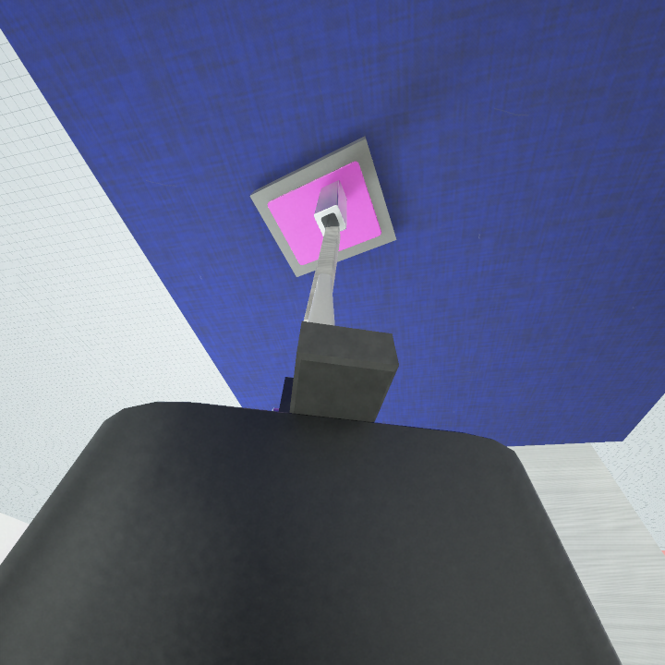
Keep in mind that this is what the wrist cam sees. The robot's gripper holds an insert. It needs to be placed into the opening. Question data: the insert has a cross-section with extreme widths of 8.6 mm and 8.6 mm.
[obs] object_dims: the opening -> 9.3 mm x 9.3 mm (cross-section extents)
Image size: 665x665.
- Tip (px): (332, 233)
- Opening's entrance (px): (330, 222)
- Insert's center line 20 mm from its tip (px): (329, 250)
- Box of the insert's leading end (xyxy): [325, 226, 340, 240]
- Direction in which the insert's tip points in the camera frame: [0.09, -0.69, 0.72]
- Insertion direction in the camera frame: [0.04, -0.65, 0.76]
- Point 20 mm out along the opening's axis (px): (328, 235)
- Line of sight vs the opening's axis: 20°
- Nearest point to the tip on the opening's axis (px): (329, 225)
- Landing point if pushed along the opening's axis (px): (333, 230)
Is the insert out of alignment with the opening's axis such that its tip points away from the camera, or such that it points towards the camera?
Towards
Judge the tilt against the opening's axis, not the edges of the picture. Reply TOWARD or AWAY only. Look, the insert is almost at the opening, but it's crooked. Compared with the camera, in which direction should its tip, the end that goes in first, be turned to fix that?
AWAY
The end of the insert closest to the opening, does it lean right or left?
It leans right.
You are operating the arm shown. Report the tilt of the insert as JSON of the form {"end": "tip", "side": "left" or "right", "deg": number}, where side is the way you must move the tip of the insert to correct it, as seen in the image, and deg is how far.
{"end": "tip", "side": "left", "deg": 2}
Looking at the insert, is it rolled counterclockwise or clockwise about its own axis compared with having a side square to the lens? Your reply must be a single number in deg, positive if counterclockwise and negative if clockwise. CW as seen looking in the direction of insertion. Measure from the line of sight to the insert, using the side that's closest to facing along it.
15
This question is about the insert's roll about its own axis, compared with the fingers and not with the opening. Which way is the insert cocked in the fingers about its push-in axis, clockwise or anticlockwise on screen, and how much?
anticlockwise, 14°
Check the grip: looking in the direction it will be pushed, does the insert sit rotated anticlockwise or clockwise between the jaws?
It sits rotated anticlockwise between the jaws.
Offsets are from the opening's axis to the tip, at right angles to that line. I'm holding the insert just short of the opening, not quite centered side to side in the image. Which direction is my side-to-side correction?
Leftward.
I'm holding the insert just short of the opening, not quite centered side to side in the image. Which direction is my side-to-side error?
Rightward.
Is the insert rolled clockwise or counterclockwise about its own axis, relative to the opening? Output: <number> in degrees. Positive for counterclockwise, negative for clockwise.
-19
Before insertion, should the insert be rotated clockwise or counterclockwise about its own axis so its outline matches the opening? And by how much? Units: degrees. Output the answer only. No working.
19° counterclockwise
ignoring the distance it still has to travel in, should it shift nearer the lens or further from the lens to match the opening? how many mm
nearer the lens, 5 mm
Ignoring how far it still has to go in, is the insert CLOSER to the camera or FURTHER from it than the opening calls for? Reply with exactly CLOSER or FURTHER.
FURTHER
